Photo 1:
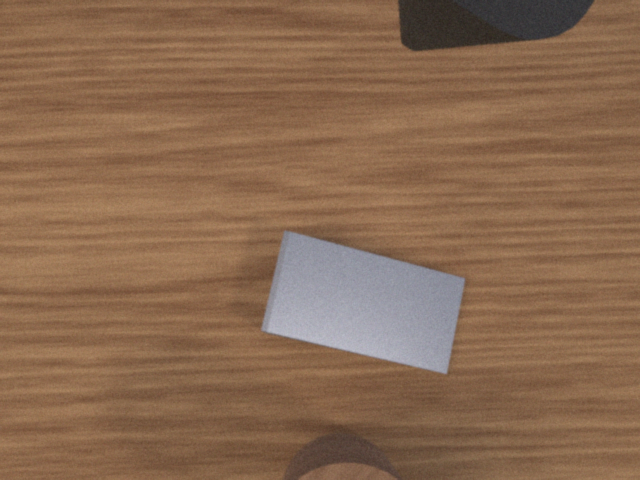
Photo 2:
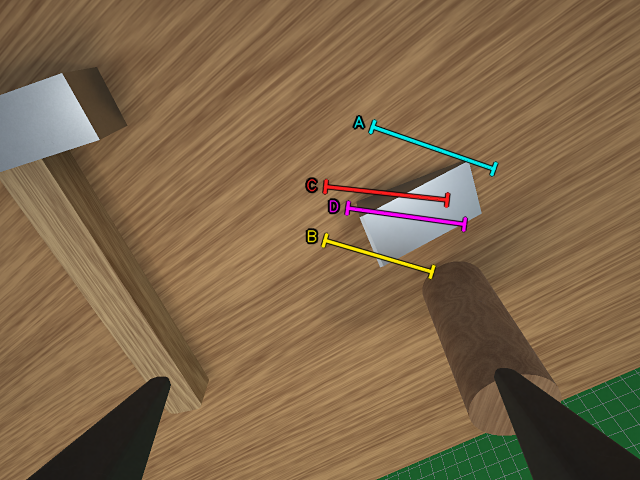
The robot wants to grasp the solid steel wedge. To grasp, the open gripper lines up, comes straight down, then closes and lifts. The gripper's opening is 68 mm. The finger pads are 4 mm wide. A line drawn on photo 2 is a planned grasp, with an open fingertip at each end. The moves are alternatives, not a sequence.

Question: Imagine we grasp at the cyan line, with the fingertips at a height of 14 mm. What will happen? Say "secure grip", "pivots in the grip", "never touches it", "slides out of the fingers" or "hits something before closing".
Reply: never touches it

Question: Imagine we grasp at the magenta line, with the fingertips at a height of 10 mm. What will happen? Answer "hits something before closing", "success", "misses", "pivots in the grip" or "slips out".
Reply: slips out
